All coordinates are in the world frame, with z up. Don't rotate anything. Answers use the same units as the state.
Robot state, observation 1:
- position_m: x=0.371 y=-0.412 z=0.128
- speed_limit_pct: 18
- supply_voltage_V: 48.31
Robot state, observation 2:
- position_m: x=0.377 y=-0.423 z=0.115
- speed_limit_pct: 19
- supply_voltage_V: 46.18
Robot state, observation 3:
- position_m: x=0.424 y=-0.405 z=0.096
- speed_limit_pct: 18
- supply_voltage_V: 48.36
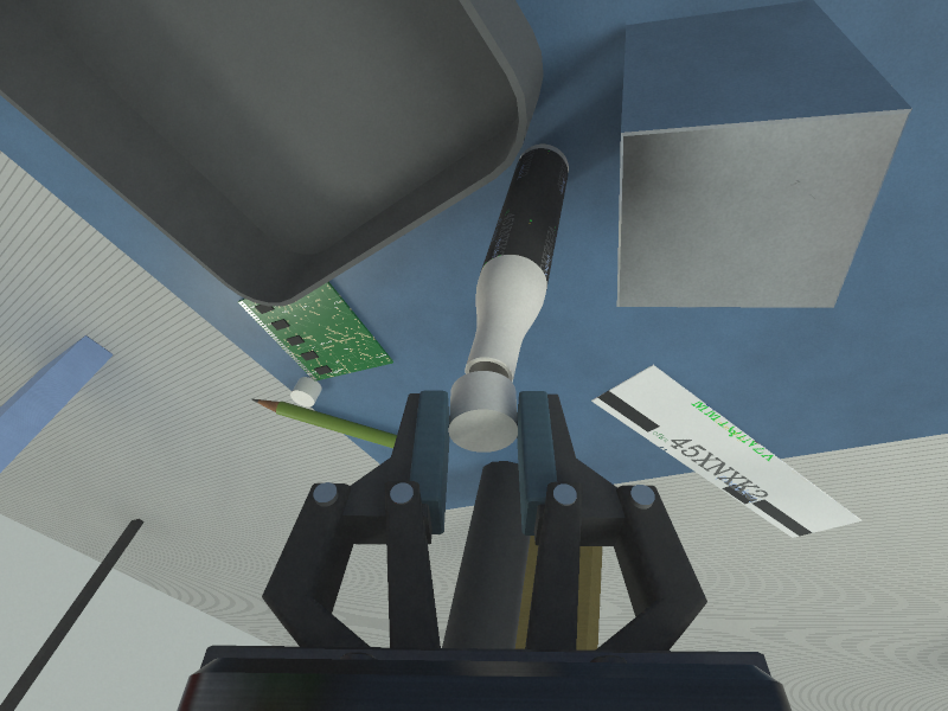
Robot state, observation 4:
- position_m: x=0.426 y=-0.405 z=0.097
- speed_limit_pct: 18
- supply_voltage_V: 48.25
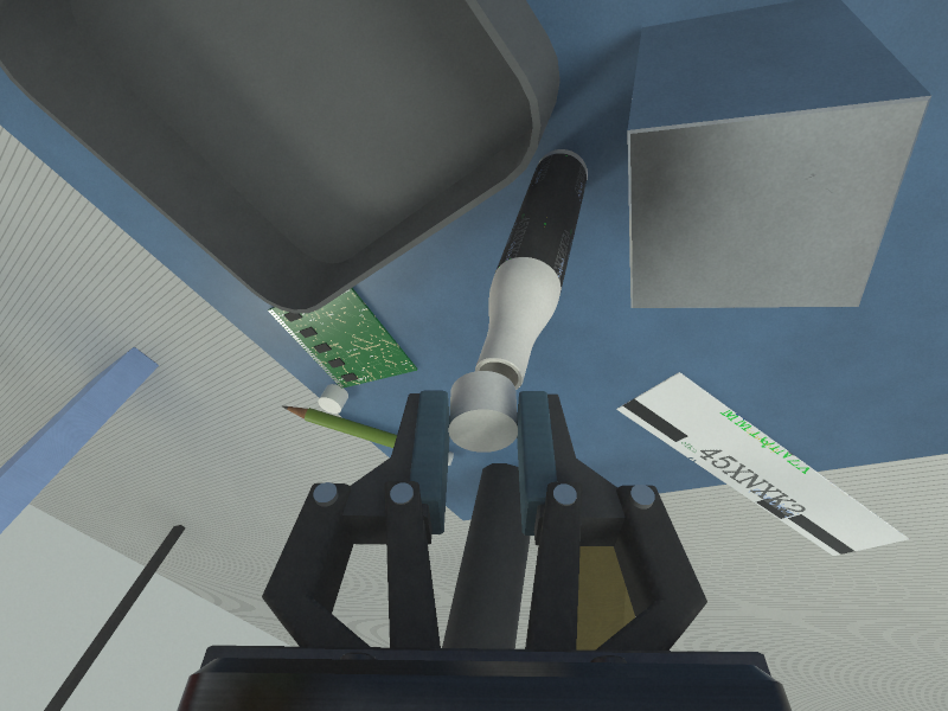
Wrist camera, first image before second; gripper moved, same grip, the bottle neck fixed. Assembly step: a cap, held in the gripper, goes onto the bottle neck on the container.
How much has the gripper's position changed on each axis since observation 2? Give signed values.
x=0.049 y=0.018 z=-0.018

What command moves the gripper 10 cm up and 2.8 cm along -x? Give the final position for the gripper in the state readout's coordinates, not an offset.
x=0.398 y=-0.405 z=0.197
